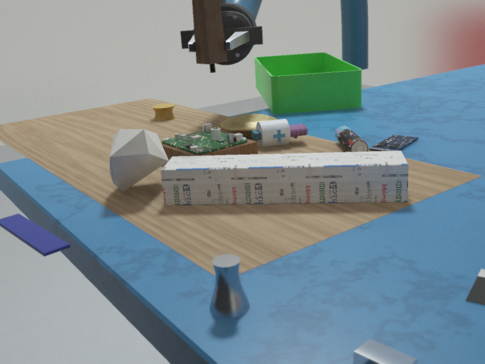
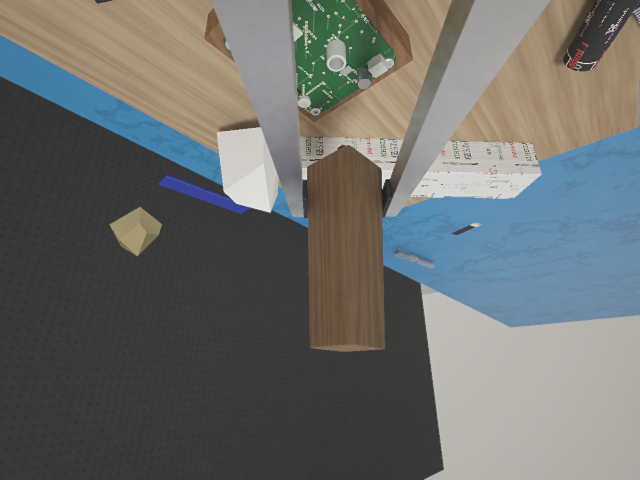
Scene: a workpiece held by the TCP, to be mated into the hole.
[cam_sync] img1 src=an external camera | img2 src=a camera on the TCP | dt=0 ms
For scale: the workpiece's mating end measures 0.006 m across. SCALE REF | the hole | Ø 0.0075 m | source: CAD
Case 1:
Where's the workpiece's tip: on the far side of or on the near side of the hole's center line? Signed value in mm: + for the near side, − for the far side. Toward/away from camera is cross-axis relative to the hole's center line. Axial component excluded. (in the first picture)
-5.4
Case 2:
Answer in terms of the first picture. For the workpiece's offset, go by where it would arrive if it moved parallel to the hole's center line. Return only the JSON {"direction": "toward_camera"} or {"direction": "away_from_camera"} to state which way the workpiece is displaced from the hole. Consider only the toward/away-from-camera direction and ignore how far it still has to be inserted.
{"direction": "away_from_camera"}
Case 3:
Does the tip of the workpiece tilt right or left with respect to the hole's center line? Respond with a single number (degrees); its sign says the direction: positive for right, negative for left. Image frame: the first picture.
+1
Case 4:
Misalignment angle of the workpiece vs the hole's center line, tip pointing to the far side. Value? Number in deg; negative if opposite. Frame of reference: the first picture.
0
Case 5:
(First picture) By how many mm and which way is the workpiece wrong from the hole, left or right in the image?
1.9 mm right
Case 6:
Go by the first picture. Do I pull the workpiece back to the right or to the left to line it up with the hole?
left
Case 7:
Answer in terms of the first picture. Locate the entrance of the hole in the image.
[215, 128]
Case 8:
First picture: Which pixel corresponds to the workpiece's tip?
[212, 72]
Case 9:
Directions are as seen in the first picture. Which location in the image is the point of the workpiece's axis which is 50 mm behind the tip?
[207, 21]
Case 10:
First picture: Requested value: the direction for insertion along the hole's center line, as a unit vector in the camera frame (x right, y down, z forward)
[0.06, 0.95, 0.32]
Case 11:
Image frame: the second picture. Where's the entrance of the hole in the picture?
[336, 63]
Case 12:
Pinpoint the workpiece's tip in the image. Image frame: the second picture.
[344, 149]
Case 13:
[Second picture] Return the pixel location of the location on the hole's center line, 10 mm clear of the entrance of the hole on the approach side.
[337, 78]
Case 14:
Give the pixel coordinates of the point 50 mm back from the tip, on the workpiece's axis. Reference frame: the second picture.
[345, 257]
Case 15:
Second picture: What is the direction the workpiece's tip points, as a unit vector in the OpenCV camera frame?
[0.01, -0.92, 0.38]
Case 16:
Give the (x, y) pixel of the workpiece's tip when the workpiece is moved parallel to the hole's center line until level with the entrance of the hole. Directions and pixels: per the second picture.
[339, 54]
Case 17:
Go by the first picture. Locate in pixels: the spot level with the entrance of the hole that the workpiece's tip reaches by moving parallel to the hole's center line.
[217, 127]
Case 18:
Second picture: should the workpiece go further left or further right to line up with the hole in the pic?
further left
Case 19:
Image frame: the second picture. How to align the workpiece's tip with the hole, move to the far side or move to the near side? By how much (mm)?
far side, 5.4 mm
